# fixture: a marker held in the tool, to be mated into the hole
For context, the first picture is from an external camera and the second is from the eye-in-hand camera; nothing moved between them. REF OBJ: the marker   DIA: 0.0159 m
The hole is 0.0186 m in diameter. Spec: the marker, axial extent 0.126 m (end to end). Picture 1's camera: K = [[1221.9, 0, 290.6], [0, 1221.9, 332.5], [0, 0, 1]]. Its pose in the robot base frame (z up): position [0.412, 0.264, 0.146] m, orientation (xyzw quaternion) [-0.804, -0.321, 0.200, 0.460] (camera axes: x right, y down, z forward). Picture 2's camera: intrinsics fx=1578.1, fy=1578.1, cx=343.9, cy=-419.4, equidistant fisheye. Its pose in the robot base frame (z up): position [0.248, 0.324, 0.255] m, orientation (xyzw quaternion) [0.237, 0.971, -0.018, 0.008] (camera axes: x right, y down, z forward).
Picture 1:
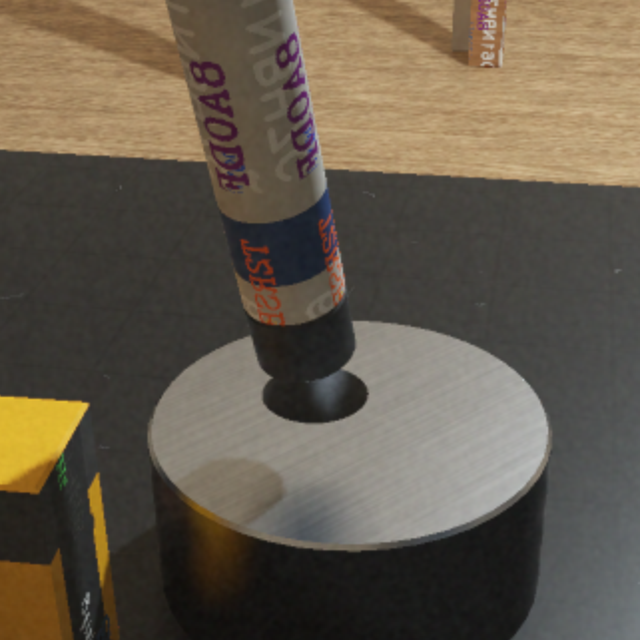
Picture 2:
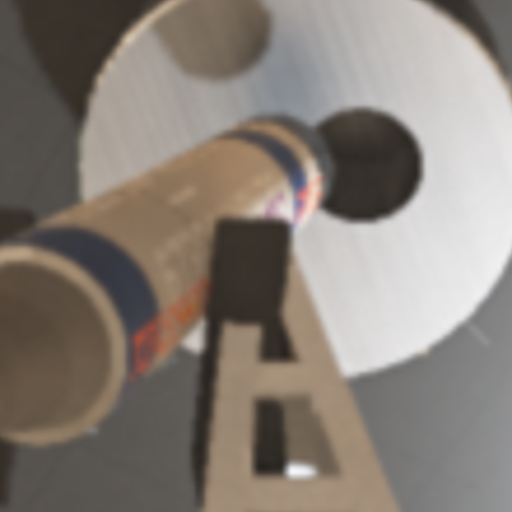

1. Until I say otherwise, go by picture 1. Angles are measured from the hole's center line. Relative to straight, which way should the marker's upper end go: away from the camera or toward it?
Its upper end should go away from the camera.
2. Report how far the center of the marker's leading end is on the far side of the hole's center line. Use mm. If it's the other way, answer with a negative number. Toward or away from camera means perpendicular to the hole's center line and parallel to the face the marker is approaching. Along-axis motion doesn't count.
-13
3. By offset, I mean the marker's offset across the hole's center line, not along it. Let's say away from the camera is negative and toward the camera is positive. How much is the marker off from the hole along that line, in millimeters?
+13 mm
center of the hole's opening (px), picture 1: [315, 393]
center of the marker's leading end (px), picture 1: [307, 353]
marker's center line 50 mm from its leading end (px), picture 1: [245, 74]
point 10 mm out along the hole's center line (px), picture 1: [314, 344]
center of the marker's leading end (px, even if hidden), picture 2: [276, 168]
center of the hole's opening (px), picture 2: [361, 166]
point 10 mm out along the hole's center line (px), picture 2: [360, 189]
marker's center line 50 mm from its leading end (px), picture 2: [189, 231]
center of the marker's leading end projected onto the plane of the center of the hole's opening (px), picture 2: [283, 133]
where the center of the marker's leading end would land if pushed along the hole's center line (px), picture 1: [309, 434]
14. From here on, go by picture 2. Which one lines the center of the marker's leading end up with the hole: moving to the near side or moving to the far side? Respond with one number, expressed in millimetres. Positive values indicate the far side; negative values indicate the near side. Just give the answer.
+4
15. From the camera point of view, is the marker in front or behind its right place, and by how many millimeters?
In front, 4 mm
